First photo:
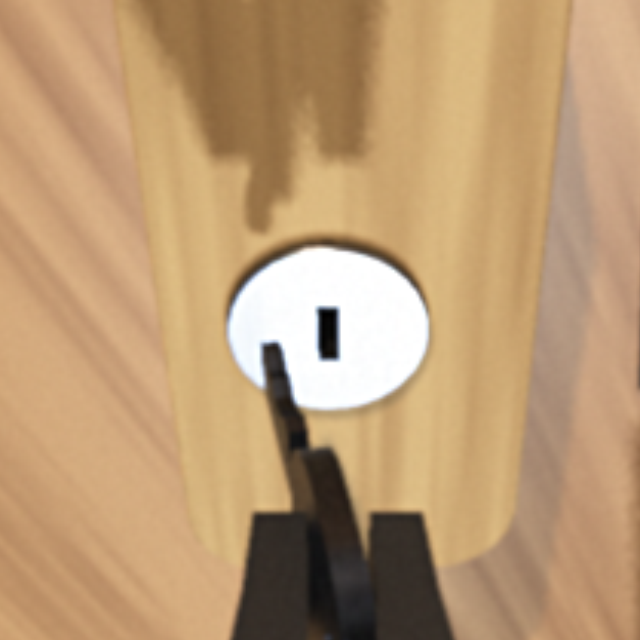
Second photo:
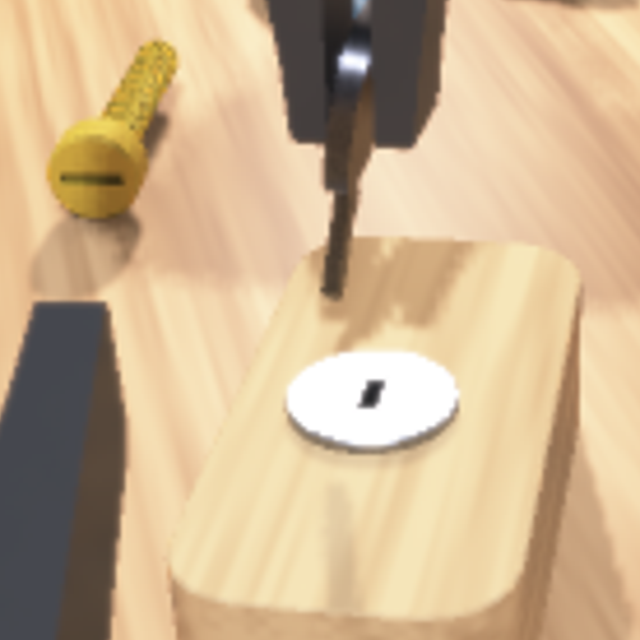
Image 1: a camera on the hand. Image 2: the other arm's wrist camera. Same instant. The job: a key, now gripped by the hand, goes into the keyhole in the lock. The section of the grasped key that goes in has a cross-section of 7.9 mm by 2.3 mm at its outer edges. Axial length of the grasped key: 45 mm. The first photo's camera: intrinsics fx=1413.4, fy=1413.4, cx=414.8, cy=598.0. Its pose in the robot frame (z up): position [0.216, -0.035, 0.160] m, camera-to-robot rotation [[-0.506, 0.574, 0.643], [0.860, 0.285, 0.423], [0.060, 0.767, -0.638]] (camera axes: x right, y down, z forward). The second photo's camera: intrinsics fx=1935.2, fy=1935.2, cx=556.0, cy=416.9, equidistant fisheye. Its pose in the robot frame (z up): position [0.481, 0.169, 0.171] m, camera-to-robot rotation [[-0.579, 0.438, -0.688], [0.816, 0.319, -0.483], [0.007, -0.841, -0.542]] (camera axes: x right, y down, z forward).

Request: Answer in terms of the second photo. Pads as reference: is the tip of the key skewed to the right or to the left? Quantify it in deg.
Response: left, 11°

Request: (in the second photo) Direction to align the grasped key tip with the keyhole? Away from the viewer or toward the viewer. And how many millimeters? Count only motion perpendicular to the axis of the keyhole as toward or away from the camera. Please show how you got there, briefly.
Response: The second photo: tip at (333, 295), keyhole at (372, 394)
The first photo: tip at (269, 348), keyhole at (328, 334)
Let g be the gap along the axis, d the offset away from the second photo's camera, and s the offset to the right in the second photo
s ≈ -4.6 mm
In the second photo it looks 14.0 mm out along the axis: 0.85 g + 0.53 d + 0.01 s = 14.0
In the first photo it looks 1.4 mm out along the axis: 0.64 g - 0.75 d - 0.17 s = 1.4
Solving: g = 11.1 mm, d = 8.7 mm
So: toward, 8.7 mm

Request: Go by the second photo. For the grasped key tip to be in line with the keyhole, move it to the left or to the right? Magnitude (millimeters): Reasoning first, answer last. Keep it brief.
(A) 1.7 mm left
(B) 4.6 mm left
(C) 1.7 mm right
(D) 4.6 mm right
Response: Tip at (333, 295), keyhole at (372, 394)
Gap along the axis ≈ 11.1 mm
Pushed straight in, it lands at (337, 364)
Its miss has a component of 33.0 px to the left
Scale that way ≈ 7.13 px/mm
Offset = 33.0 / 7.13 = 4.6 mm
So: D

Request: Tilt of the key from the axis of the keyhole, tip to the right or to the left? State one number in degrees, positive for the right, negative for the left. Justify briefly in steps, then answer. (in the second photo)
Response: Tip at (333, 295)
30 mm back along its center line: (359, 111)
If it were straight, that would be at (322, 97)
The difference has a component of 36.2 px to the right
At about 7.63 px/mm, that's 36.2 / 7.63 = 4.7 mm
Its tail end leans asin(4.7 / 30) = 9° that way, so its tip points to the left
So: -9

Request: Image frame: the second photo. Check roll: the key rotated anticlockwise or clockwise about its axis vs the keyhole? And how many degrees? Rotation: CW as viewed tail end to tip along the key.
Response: clockwise, 2°

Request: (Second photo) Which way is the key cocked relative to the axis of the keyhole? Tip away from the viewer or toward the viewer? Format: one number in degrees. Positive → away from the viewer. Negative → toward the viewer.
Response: 7
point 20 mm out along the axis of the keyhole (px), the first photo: (332, 452)
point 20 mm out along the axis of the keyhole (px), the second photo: (365, 266)
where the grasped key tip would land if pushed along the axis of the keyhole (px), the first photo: (270, 284)

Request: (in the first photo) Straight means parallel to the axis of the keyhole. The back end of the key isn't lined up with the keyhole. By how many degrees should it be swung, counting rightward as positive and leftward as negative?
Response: -11°

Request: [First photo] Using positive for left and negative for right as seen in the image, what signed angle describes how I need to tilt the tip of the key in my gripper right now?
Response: -11°
